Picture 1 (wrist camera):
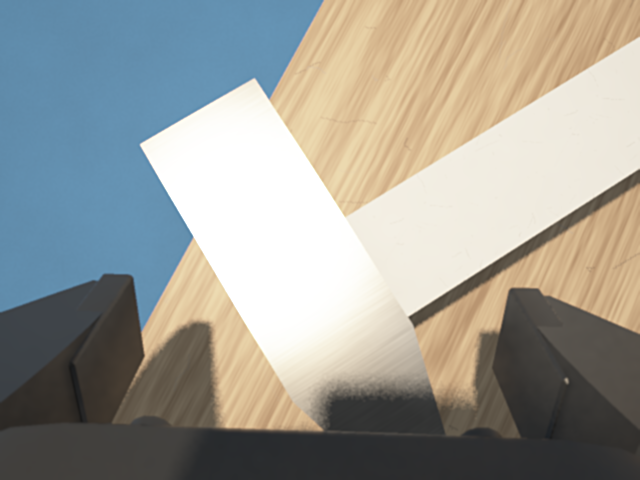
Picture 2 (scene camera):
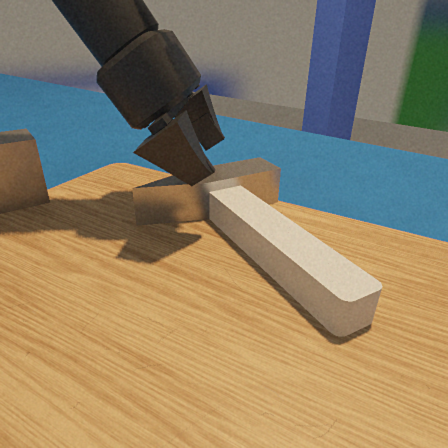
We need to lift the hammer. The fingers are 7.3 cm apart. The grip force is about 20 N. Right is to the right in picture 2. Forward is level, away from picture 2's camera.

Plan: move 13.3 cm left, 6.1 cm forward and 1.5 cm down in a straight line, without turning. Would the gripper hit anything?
Yes
